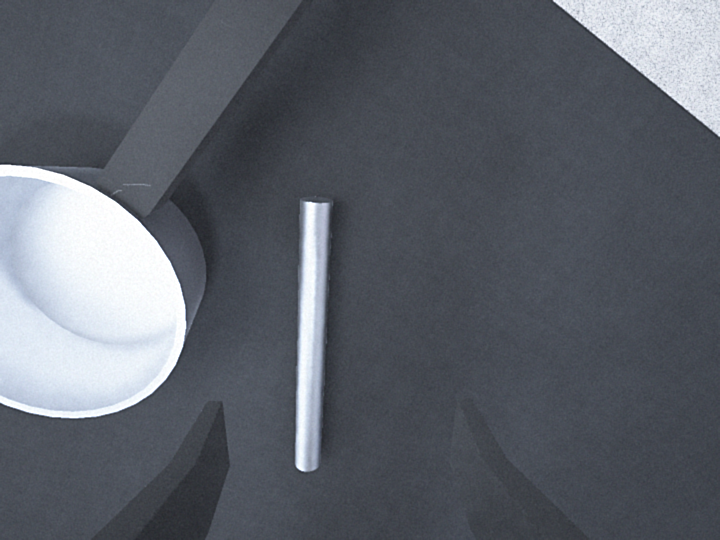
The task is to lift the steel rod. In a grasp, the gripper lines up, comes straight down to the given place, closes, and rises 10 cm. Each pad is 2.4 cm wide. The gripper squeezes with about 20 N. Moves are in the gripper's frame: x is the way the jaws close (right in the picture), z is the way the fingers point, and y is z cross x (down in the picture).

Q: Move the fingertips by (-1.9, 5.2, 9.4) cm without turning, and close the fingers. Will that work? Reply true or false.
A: false
